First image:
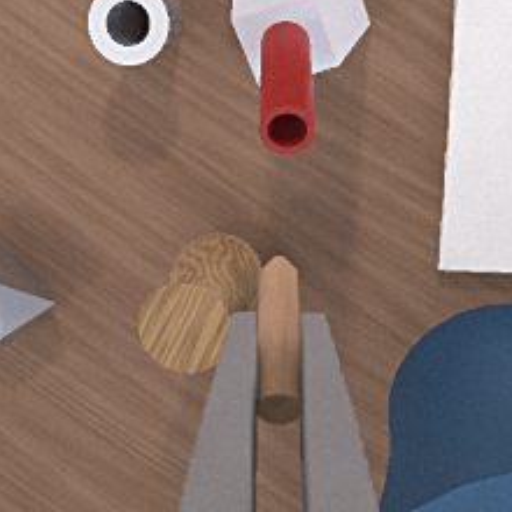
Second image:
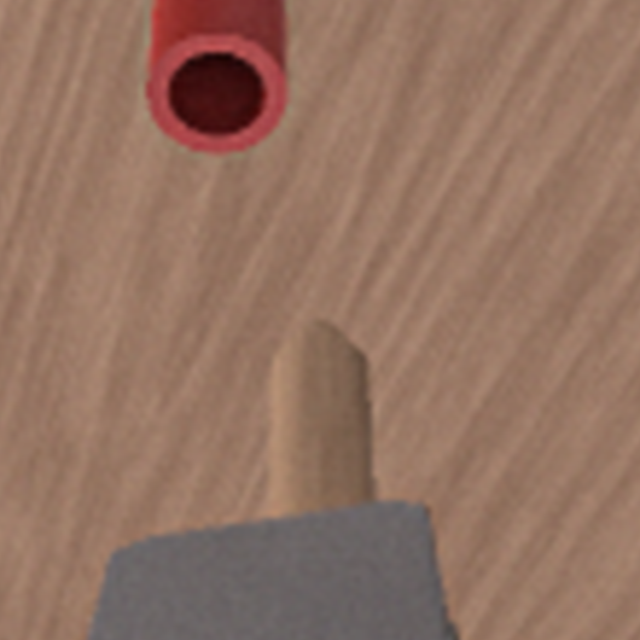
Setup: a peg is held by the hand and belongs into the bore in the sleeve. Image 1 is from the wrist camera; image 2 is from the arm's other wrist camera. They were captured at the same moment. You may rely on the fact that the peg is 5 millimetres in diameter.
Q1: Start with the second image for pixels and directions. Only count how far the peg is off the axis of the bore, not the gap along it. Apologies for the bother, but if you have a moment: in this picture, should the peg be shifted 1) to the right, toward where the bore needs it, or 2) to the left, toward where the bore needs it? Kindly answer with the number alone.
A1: 2

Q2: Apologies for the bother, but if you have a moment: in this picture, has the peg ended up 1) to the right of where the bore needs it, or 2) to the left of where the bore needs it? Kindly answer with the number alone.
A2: 1
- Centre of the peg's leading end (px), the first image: (279, 262)
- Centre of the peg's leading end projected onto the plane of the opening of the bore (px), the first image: (278, 162)

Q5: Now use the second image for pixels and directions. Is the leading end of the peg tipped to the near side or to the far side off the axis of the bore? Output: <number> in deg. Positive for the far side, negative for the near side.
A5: -1

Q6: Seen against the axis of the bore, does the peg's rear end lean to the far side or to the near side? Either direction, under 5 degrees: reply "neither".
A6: neither
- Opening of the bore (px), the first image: (287, 130)
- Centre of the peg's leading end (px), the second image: (320, 336)
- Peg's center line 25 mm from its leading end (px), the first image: (278, 397)
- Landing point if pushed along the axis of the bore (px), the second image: (313, 96)
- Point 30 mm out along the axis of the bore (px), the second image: (207, 403)
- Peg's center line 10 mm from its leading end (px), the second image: (321, 459)
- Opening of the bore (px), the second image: (216, 94)
